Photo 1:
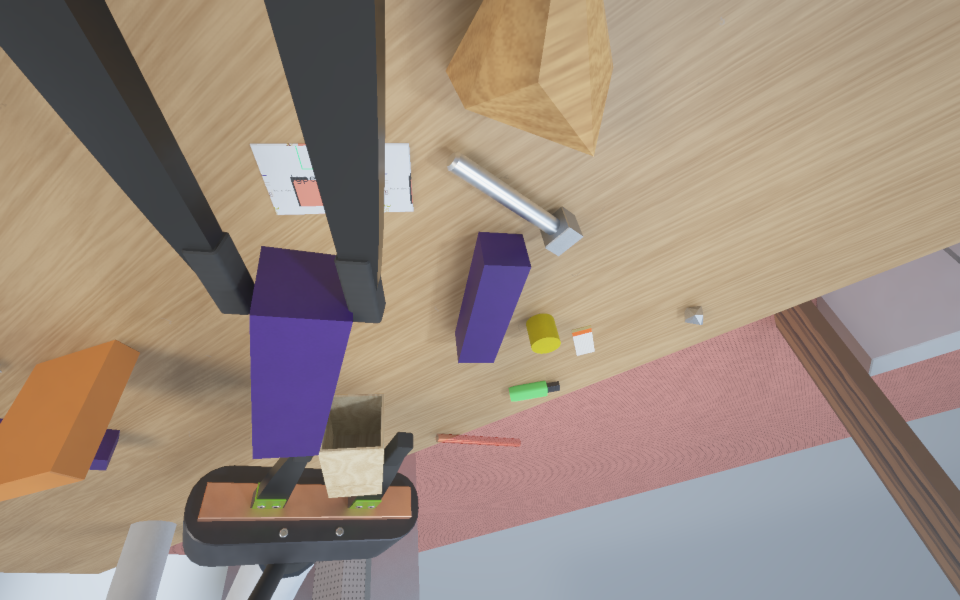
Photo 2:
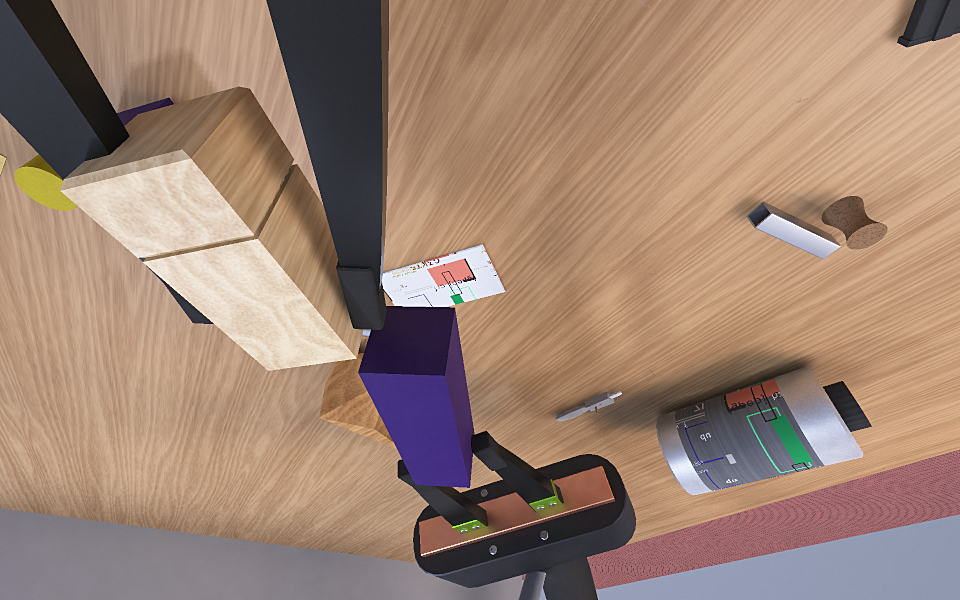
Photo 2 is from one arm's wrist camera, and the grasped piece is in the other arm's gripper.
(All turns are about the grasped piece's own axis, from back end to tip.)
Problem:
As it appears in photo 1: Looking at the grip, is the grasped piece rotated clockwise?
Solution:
no
